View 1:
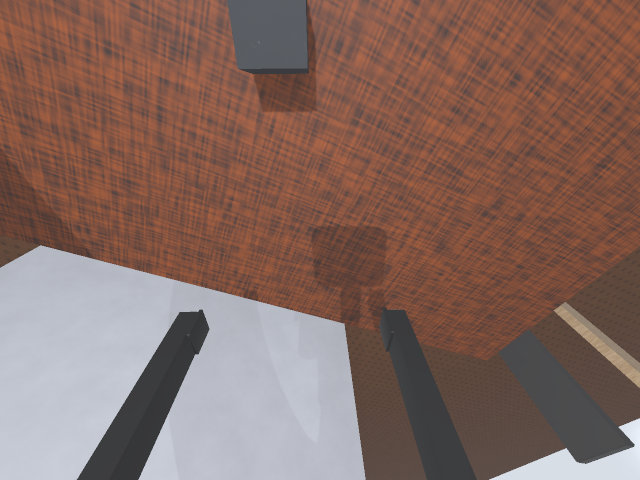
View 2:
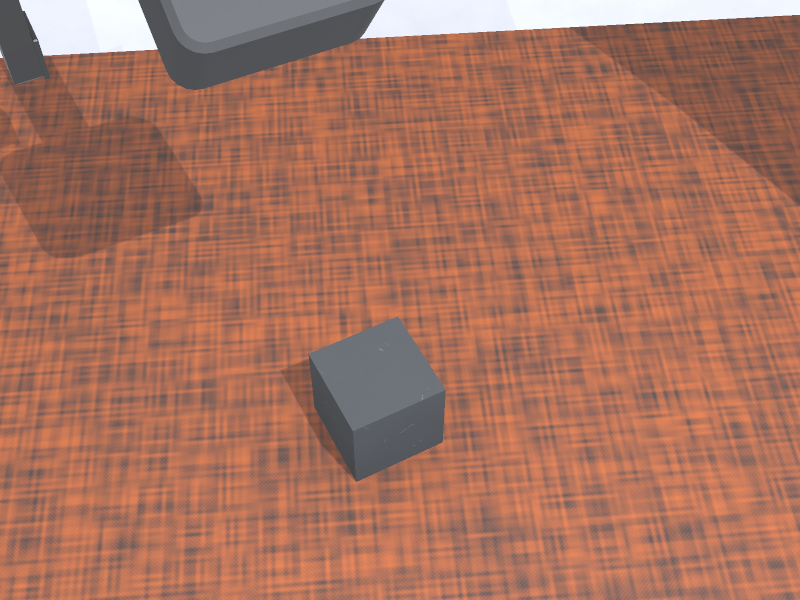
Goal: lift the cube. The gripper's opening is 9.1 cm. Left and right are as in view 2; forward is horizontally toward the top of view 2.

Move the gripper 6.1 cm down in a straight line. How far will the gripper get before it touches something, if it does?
All the way
